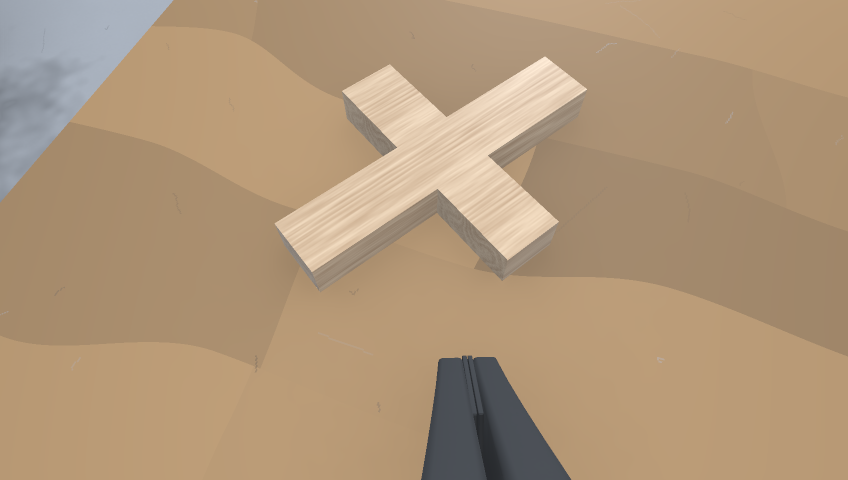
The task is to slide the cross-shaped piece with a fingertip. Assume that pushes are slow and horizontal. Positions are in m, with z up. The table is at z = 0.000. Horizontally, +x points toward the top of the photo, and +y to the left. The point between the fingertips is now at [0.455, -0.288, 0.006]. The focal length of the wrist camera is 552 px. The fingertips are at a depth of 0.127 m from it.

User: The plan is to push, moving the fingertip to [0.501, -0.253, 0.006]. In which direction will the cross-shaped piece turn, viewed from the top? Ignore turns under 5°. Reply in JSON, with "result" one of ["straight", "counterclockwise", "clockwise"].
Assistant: {"result": "clockwise"}

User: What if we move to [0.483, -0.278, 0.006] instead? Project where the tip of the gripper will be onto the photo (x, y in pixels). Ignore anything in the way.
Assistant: [423, 277]

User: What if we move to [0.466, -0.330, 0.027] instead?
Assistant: [670, 305]

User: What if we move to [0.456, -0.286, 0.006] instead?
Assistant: [458, 380]

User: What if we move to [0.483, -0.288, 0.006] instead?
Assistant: [462, 276]

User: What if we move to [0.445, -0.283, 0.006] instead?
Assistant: [446, 431]
